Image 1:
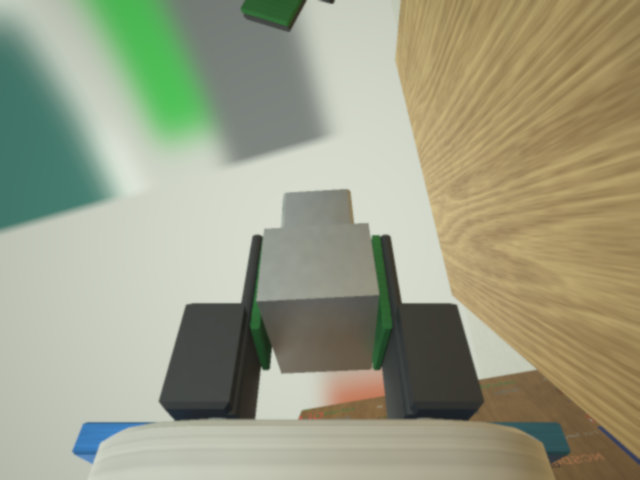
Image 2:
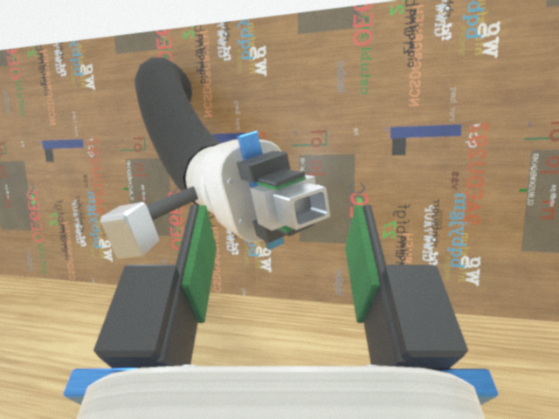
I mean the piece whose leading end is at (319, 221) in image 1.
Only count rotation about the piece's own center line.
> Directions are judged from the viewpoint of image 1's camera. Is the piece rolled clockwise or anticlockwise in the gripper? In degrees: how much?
anticlockwise, 3°
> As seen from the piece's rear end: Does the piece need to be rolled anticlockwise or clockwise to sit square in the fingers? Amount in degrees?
clockwise, 3°
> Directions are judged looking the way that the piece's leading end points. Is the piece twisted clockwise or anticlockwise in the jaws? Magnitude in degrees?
anticlockwise, 3°
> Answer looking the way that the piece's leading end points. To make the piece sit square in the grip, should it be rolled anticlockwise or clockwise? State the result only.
clockwise
